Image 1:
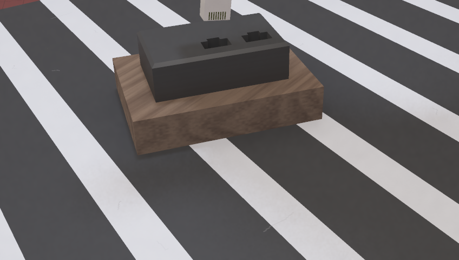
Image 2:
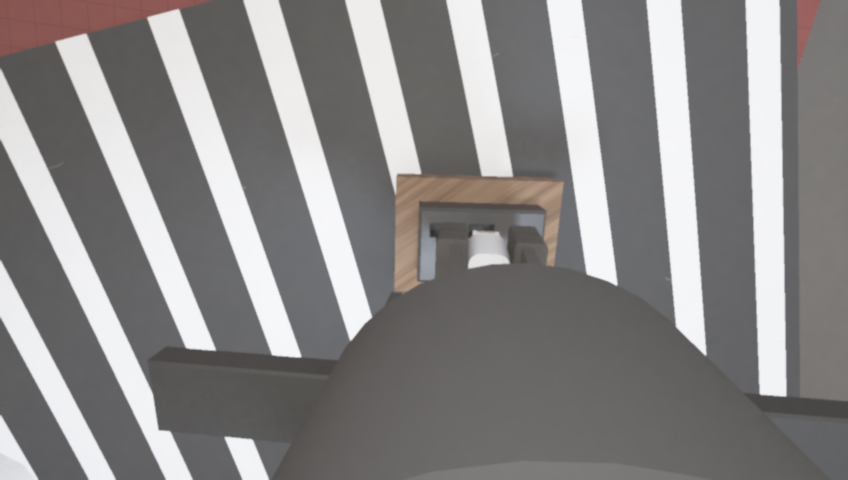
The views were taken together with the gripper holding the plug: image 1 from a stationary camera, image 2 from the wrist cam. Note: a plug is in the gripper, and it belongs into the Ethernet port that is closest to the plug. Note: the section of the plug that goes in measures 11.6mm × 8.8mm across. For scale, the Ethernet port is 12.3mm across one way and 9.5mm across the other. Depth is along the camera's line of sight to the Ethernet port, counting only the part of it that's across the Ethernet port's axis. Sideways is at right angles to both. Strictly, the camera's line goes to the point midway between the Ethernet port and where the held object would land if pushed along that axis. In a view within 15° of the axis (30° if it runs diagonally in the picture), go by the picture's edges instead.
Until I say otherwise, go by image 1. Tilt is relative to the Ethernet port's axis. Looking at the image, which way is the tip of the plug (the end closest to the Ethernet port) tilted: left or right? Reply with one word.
left

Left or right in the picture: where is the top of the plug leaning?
Right

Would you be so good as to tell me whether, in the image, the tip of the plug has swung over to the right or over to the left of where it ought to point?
It has swung 6° over to the left.
